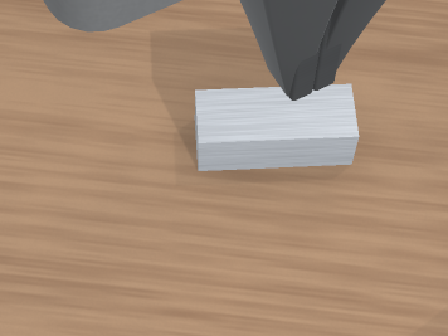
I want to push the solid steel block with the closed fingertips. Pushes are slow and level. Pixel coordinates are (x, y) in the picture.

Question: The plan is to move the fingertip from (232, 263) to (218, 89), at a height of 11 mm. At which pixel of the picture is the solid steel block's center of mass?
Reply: (274, 127)

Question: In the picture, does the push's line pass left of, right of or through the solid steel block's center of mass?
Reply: Left of it

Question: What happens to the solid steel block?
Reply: It slides, and turns clockwise by about 55° (seen from above).
